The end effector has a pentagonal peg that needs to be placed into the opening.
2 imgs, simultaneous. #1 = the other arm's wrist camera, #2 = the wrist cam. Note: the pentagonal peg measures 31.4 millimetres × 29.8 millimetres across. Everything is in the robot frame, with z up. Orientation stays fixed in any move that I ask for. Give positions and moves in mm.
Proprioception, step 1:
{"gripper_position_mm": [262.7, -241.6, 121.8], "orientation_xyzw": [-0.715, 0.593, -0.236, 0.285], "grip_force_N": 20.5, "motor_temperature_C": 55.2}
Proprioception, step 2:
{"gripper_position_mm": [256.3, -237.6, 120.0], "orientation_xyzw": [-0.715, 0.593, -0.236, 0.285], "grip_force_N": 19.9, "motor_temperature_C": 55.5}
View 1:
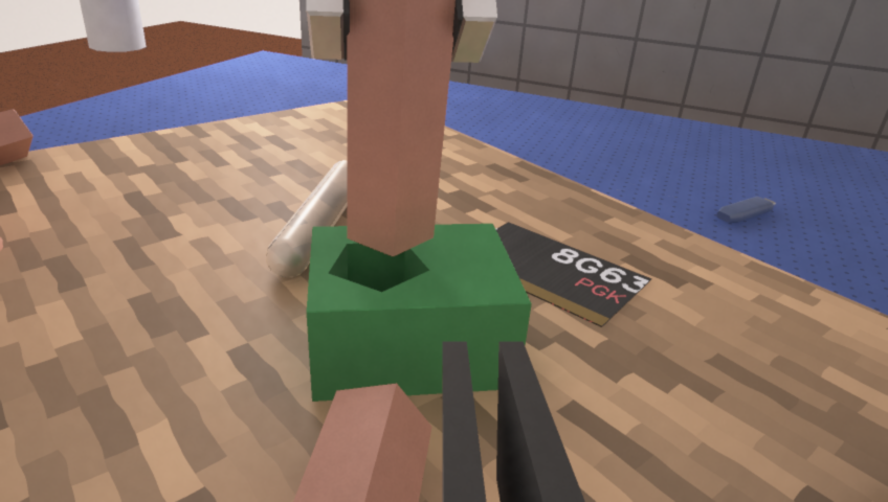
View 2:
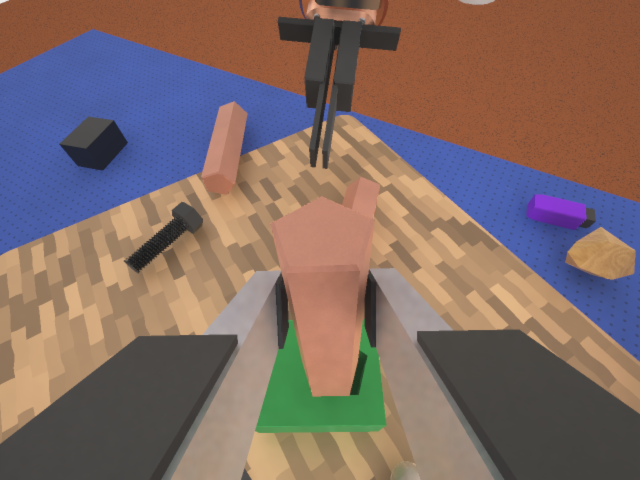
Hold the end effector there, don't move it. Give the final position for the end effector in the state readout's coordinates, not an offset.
[256.3, -237.6, 120.0]
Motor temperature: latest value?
55.5 C
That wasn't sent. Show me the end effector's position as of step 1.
[262.7, -241.6, 121.8]
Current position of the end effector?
[256.3, -237.6, 120.0]
